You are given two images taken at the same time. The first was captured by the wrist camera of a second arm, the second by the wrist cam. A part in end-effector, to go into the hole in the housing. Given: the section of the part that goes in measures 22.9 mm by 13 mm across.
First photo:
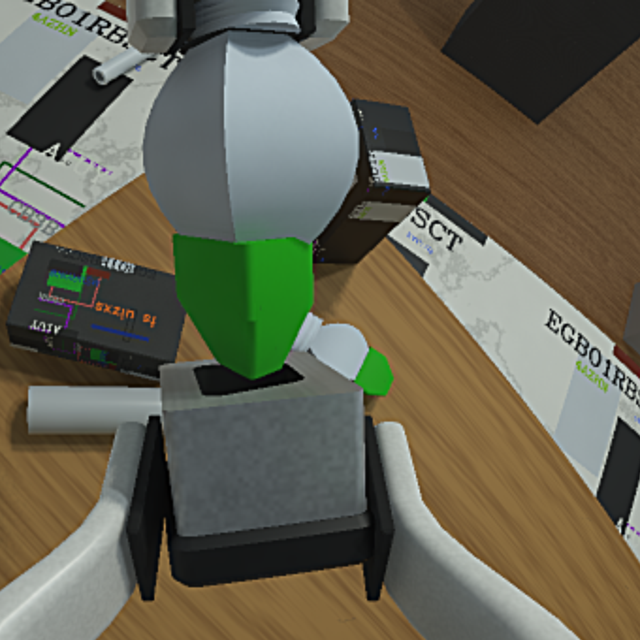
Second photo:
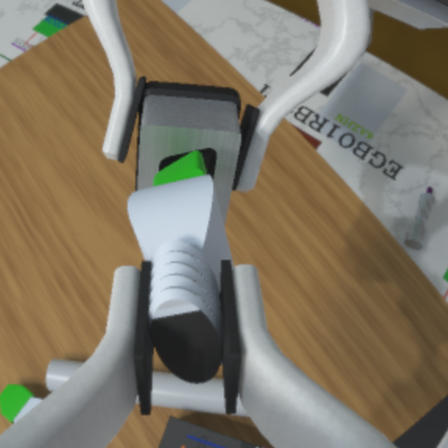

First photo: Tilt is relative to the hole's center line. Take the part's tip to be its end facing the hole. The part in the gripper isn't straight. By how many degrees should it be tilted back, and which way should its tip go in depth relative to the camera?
6.7°, tip toward the camera

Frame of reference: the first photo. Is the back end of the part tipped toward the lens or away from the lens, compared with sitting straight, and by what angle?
Toward the lens, 6.7°

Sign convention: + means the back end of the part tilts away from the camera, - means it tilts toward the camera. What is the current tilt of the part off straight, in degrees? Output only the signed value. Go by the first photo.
-6.7

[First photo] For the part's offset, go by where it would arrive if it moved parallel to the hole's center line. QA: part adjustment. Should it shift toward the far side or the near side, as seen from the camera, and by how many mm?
Far side, 4 mm

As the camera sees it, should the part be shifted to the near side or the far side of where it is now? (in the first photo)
the far side

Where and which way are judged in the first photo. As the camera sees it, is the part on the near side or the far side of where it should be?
the near side

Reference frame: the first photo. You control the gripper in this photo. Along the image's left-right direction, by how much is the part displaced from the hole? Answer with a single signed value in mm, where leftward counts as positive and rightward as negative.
-1 mm

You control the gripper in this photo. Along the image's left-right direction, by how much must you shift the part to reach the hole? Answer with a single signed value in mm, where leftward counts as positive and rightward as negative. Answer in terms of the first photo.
+1 mm

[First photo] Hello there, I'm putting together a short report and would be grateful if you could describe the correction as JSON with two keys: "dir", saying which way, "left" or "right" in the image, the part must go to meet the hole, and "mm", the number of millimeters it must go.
{"dir": "left", "mm": 1}
